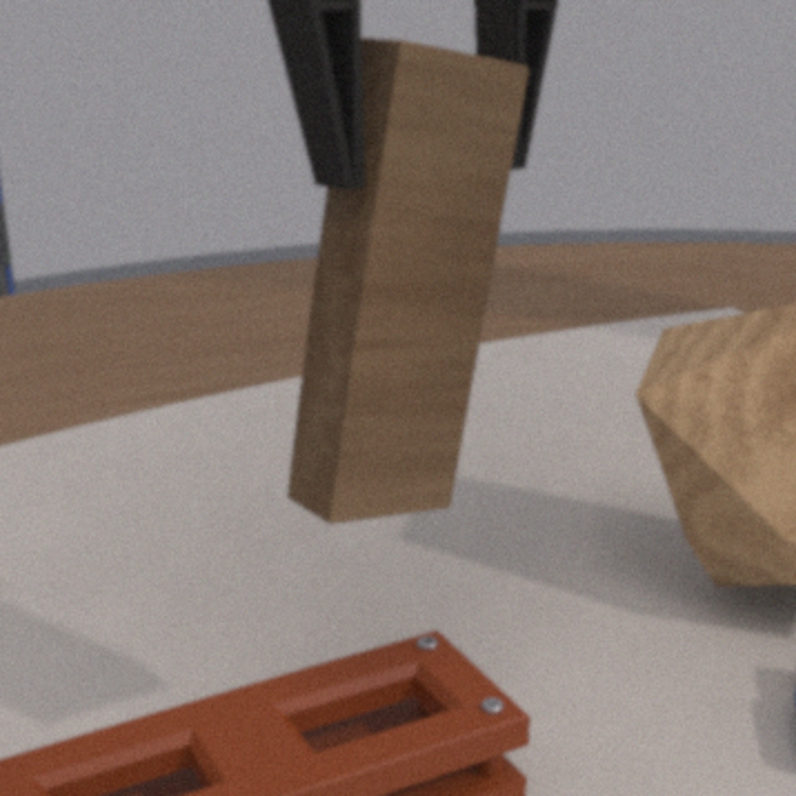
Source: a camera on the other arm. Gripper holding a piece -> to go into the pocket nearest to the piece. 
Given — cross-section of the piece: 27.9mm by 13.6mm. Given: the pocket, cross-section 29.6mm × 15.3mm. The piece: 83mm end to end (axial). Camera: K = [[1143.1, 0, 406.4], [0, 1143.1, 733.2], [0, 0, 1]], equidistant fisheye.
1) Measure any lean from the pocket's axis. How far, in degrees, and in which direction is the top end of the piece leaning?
10° to the right

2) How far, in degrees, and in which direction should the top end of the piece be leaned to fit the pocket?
10° to the left

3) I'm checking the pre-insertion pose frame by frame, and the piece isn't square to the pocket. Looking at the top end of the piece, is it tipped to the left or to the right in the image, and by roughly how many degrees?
To the right, about 10°

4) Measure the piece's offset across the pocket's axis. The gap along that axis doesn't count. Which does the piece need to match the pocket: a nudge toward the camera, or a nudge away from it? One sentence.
It needs a nudge toward the camera.

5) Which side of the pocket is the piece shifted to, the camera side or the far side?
The far side, 4.0 mm.

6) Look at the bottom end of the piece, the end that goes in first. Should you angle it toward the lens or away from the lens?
away

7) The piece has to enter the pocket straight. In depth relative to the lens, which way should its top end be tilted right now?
Toward the lens

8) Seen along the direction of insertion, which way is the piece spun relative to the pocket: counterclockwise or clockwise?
It's spun counterclockwise.

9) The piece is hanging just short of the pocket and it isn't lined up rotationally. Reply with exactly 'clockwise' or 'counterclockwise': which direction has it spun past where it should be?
counterclockwise

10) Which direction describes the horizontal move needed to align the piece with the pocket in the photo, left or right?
Left
